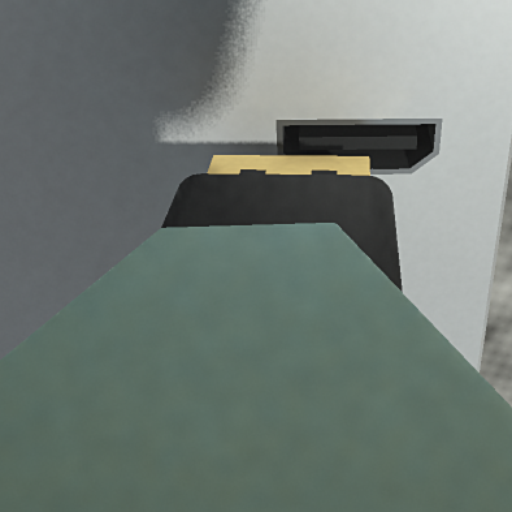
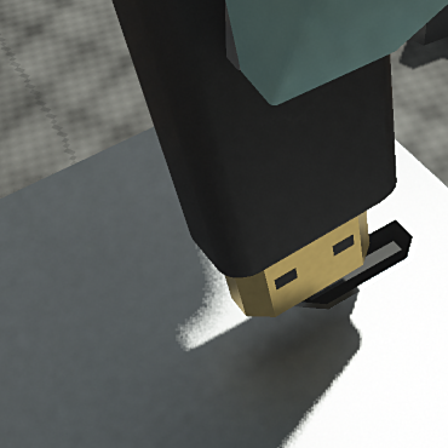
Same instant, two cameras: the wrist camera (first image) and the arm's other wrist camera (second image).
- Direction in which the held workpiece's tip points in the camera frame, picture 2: [0.18, 0.65, 0.73]
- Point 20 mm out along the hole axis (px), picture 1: (371, 274)
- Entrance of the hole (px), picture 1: (358, 147)
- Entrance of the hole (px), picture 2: (353, 265)
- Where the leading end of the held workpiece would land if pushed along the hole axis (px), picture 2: (307, 301)
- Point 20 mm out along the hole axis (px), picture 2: (361, 117)
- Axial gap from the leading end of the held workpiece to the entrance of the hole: 4 mm
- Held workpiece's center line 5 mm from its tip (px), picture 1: (288, 200)

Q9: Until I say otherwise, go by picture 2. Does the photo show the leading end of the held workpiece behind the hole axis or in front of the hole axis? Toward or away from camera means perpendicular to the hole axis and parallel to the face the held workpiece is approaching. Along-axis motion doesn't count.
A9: In front

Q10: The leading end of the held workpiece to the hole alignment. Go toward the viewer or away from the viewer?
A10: Away

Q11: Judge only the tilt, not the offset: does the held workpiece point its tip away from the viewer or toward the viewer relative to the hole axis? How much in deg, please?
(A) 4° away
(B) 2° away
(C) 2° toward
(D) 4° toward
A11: D

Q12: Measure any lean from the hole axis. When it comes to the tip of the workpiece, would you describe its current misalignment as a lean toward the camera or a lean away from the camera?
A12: Toward
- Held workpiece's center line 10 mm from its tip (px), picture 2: (292, 202)
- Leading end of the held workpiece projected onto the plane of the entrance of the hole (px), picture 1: (292, 156)

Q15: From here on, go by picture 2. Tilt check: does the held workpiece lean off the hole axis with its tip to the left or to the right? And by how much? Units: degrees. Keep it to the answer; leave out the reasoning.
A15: 6° right

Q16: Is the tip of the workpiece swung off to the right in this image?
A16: Yes.
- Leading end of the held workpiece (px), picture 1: (291, 177)
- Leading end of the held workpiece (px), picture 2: (306, 277)

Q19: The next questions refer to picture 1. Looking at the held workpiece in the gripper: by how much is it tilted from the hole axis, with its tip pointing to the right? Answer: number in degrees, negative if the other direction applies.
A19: 2
